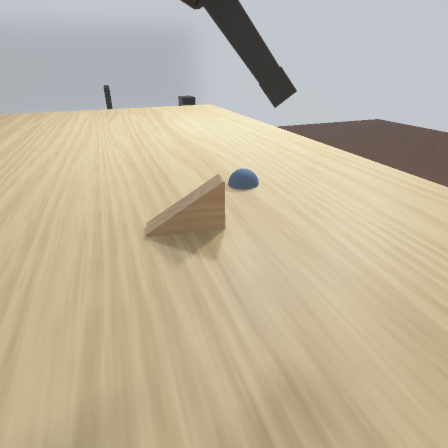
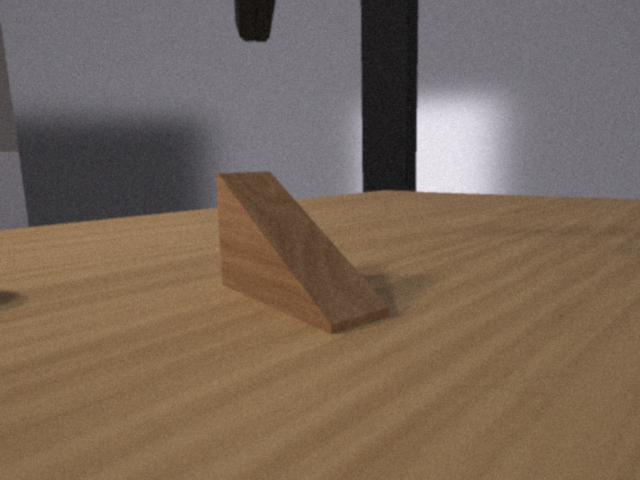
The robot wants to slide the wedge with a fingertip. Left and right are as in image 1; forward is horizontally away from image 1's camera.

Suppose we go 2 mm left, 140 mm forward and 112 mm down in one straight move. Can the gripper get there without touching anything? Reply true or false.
false
